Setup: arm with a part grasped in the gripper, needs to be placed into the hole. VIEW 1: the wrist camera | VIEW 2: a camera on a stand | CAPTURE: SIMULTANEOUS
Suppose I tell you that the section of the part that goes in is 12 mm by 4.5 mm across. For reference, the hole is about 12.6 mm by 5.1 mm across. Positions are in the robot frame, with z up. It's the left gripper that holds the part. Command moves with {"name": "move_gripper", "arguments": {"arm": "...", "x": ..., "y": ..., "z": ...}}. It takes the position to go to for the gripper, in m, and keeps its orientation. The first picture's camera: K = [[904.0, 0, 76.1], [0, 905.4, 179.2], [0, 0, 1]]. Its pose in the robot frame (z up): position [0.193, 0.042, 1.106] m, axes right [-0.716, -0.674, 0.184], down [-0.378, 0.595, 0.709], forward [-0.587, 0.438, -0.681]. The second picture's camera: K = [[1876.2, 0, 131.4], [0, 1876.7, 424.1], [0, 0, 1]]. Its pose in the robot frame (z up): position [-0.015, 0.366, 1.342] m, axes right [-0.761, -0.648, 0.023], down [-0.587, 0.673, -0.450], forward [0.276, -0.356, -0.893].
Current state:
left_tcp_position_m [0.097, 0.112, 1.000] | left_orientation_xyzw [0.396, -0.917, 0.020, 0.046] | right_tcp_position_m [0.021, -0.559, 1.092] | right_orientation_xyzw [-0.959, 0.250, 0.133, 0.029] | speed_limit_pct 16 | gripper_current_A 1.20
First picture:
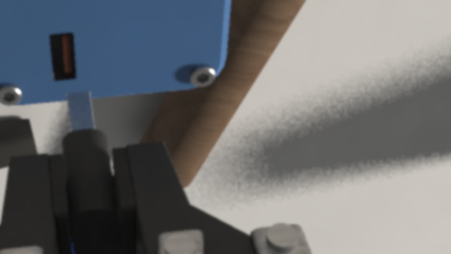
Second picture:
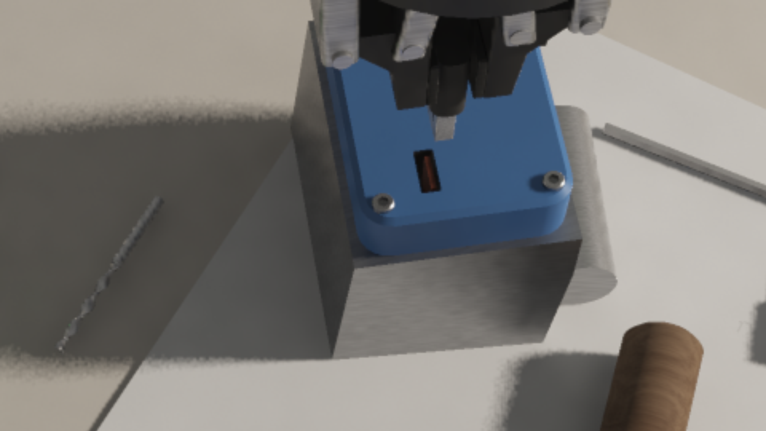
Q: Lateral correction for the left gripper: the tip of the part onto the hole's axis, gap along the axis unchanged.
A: {"name": "move_gripper", "arguments": {"arm": "left", "x": 0.097, "y": 0.114, "z": 1.000}}

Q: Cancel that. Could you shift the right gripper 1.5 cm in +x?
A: {"name": "move_gripper", "arguments": {"arm": "right", "x": 0.036, "y": -0.559, "z": 1.092}}
